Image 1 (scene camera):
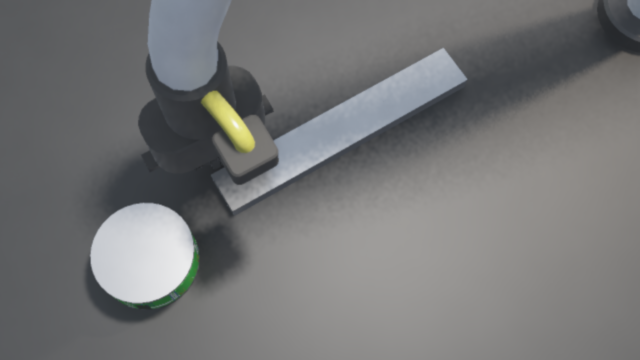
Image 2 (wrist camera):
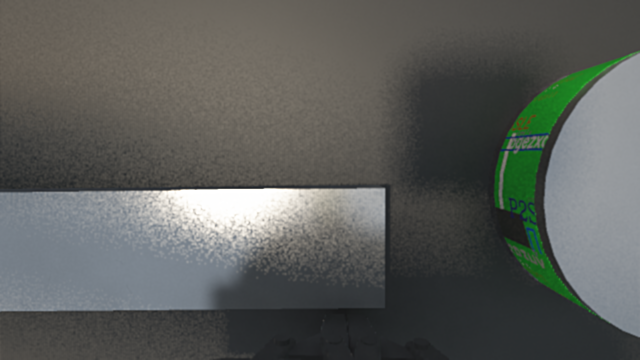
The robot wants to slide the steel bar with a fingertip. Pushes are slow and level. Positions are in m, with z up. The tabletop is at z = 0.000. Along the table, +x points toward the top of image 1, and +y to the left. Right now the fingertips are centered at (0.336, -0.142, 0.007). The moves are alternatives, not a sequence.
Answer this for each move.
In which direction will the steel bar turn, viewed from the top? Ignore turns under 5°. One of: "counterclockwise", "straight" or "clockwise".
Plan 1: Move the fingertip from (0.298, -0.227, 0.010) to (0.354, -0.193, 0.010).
clockwise
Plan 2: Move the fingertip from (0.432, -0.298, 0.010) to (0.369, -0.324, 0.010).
clockwise
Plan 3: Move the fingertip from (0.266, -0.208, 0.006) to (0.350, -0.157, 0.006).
clockwise
